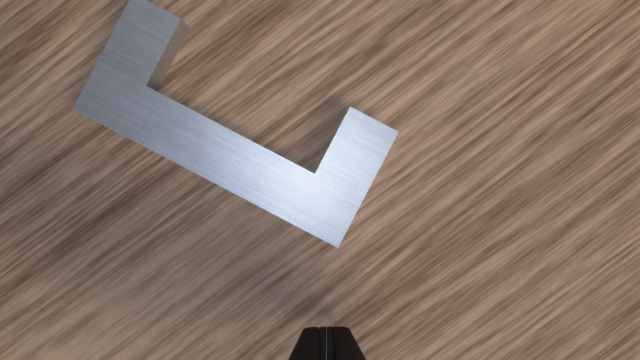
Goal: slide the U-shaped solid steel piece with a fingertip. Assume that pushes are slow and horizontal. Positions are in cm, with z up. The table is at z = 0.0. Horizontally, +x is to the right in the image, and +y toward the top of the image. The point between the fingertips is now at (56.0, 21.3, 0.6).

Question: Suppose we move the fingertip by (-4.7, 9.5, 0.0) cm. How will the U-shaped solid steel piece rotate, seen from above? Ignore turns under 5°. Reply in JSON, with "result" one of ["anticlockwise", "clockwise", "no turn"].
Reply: {"result": "anticlockwise"}
